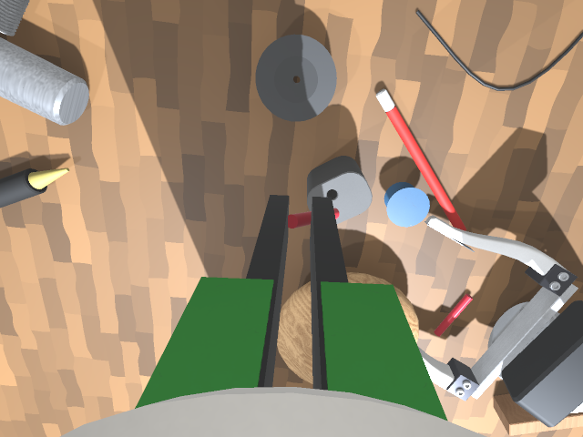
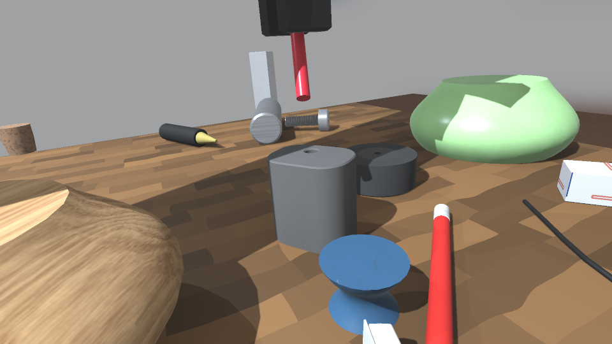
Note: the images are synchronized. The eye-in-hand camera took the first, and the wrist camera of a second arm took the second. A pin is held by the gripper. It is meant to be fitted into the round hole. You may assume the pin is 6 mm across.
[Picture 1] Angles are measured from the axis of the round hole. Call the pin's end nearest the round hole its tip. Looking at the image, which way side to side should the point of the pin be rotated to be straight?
Left
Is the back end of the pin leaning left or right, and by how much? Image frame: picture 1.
Left, 24°
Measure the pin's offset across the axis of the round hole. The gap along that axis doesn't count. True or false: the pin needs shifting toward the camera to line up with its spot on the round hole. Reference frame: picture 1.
True
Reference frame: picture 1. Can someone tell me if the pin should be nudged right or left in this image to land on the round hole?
It should be nudged right.
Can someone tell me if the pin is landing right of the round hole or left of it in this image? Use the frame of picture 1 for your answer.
It's landing left of it.
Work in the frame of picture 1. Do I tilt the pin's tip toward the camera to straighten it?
Yes.
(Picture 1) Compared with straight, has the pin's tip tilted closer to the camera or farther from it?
Farther from the camera.
